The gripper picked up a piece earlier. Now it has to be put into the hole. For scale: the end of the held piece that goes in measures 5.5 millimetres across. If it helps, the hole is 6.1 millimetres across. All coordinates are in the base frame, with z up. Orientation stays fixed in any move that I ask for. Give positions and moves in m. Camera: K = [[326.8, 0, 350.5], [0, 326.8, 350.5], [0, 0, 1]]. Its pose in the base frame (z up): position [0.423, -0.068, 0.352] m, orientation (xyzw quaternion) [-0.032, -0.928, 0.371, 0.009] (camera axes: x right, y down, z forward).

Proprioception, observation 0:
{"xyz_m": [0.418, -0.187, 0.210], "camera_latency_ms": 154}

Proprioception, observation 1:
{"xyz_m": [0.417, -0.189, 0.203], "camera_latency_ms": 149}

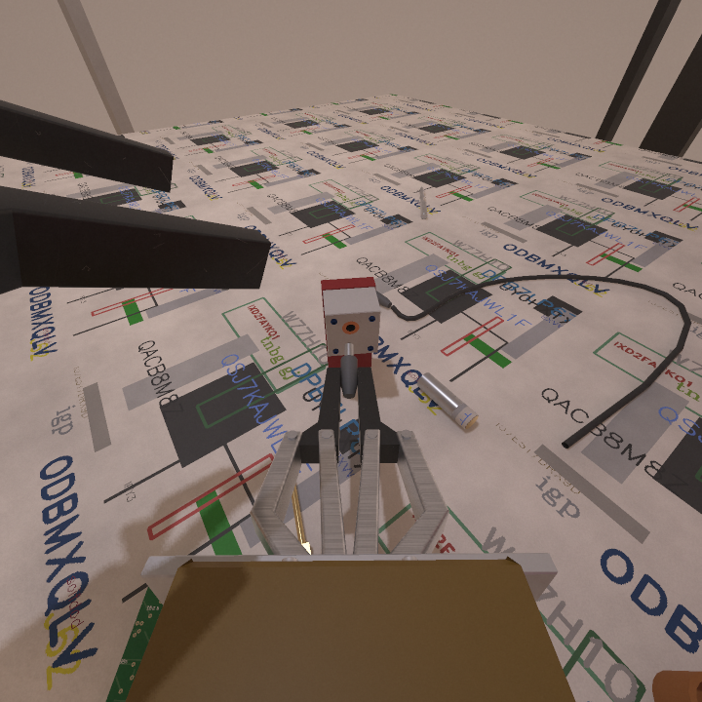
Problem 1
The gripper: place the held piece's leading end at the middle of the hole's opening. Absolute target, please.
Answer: [0.415, -0.204, 0.203]
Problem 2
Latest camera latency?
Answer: 149 ms
